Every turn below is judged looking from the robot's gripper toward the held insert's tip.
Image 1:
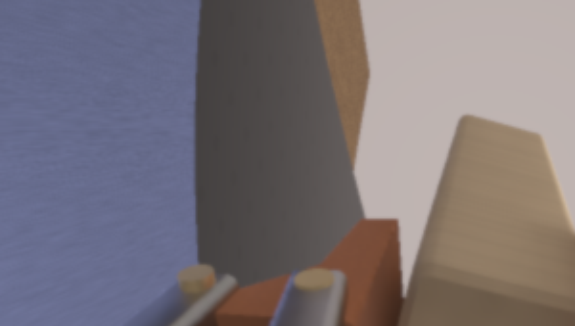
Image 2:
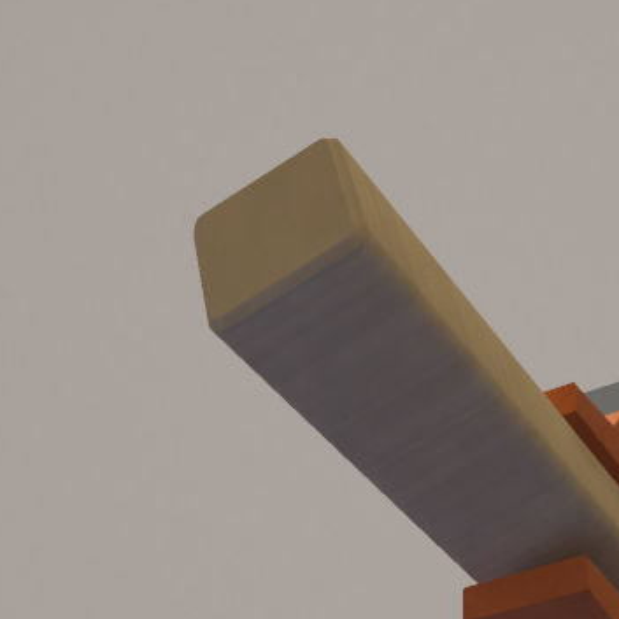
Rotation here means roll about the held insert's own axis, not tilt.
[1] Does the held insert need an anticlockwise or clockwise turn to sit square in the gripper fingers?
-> anticlockwise

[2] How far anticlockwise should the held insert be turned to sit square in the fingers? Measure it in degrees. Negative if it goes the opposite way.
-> 16
